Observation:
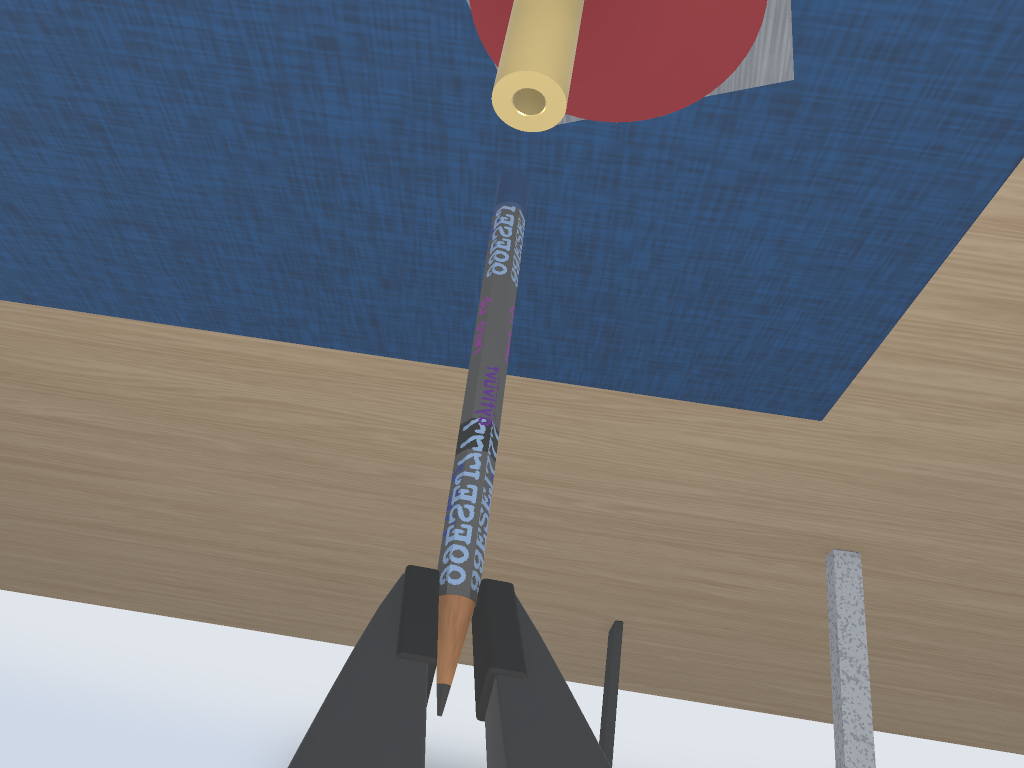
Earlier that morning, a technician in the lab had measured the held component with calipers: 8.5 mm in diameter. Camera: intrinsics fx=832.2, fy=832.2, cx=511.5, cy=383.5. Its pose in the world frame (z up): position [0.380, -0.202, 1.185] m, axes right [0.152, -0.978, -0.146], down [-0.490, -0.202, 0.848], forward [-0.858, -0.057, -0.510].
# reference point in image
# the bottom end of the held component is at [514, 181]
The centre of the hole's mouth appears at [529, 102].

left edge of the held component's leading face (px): [502, 179]
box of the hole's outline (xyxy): [512, 89, 545, 115]
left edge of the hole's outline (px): [512, 99]
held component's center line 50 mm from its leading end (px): [494, 323]
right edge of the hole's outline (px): [545, 106]
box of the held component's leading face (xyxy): [502, 171, 526, 190]
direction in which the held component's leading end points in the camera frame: [0.09, -0.81, 0.59]
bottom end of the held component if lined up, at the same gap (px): [513, 179]
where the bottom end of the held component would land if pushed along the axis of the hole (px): [529, 104]
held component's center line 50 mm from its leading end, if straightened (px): [483, 333]
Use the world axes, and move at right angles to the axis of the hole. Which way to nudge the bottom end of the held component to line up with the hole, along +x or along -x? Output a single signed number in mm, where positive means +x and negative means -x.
0.8
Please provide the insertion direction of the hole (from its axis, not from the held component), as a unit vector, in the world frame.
[0.00, 0.00, -1.00]
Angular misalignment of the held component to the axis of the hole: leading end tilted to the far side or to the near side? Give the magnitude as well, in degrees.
far side, 5°
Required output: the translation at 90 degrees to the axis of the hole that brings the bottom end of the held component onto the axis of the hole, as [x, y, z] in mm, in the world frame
[0.8, 0.3, 0.0]
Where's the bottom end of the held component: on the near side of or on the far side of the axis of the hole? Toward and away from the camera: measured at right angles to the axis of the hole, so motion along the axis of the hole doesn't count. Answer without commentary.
far side
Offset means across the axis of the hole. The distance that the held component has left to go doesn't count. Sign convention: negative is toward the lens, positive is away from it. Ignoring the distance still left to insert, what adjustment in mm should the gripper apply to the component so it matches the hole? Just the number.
-0.8
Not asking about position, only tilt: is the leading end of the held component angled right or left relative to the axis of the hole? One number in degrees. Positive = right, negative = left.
-2
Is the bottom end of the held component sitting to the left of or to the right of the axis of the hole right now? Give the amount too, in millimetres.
right, 0.2 mm
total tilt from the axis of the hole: 6°
